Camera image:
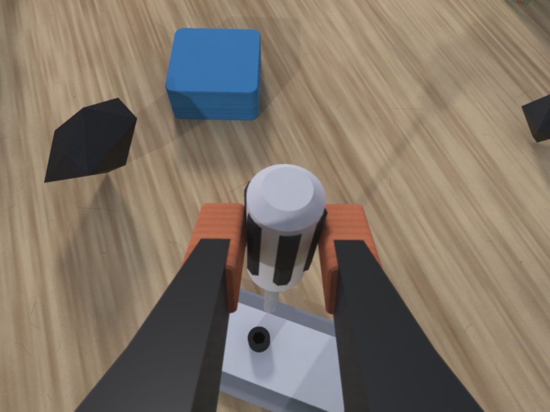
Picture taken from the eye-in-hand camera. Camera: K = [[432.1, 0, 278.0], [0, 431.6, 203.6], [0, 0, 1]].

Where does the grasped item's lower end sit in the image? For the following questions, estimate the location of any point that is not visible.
[269, 307]

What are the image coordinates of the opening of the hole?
[258, 337]

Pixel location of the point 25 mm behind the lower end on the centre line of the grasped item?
[273, 282]

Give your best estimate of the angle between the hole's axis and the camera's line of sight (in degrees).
11

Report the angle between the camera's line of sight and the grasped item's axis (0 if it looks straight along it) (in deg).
18

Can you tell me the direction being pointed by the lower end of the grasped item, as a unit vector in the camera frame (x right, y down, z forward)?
[-0.06, 0.51, 0.86]

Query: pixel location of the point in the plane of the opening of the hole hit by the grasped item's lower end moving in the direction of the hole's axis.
[269, 324]

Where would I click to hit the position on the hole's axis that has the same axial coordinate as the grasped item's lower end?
[256, 322]

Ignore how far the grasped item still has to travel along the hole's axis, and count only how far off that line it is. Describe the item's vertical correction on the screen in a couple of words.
Move it down

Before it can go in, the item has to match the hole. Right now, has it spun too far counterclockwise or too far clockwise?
counterclockwise

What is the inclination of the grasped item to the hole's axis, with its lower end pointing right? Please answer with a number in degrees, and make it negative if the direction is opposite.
-3

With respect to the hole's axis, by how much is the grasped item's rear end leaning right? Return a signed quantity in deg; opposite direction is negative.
3

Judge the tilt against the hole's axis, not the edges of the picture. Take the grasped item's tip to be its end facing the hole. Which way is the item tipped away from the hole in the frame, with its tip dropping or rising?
dropping
